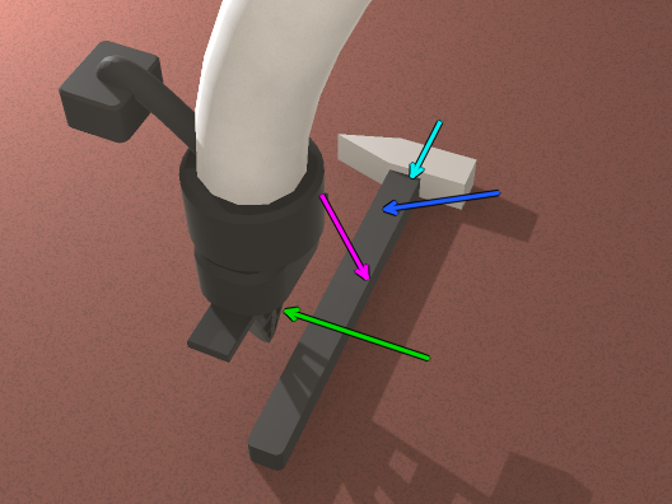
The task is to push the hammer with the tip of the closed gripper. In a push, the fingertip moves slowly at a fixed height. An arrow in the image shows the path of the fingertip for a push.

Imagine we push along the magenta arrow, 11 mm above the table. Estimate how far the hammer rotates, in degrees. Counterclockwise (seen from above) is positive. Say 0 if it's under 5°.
13
